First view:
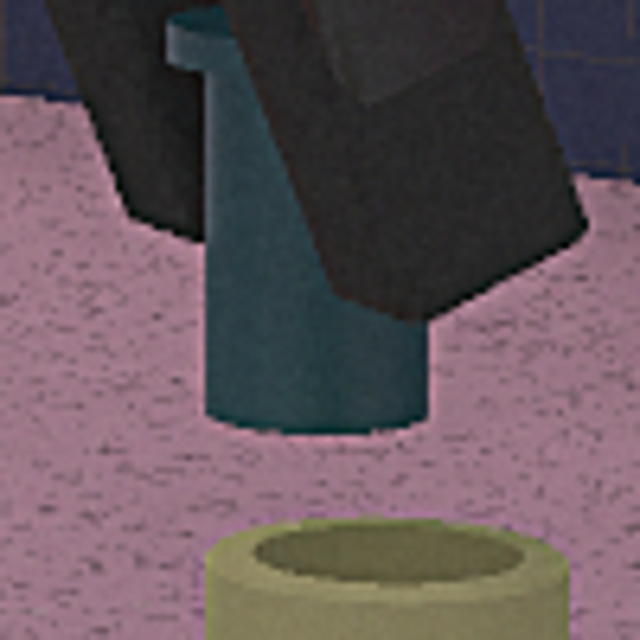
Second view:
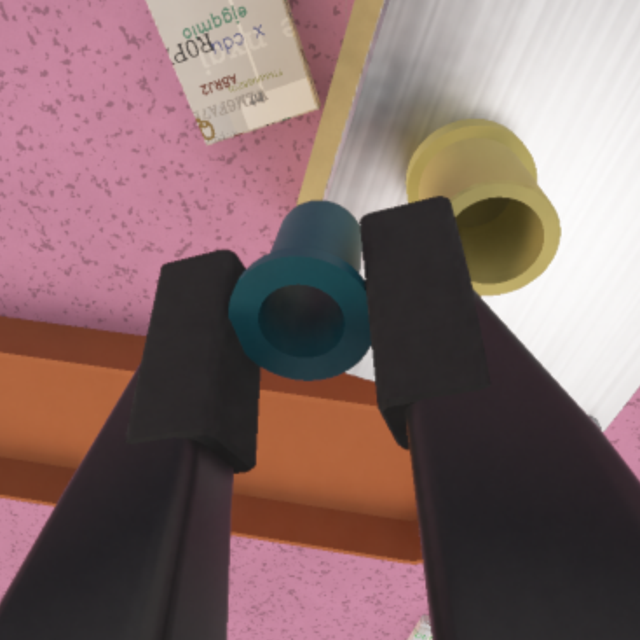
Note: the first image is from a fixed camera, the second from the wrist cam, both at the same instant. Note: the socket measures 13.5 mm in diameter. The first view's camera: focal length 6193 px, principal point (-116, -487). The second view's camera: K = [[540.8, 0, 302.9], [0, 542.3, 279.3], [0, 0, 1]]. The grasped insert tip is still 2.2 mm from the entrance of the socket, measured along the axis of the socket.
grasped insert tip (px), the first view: (317, 413)
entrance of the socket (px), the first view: (387, 553)
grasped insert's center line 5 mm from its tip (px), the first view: (317, 320)
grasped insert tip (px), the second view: (320, 239)
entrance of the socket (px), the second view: (493, 242)
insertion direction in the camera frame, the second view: [0.12, -0.49, 0.86]
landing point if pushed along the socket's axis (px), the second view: (321, 233)
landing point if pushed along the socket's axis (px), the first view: (316, 454)

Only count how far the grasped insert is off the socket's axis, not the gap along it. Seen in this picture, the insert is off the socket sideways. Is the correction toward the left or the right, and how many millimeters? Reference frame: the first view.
Toward the right, 3.7 mm

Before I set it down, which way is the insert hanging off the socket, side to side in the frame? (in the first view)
Left

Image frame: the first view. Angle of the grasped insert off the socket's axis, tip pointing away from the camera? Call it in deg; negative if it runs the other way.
0

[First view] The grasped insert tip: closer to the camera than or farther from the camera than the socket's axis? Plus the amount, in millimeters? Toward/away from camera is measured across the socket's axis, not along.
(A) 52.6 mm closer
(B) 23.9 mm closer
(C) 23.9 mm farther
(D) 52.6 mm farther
C
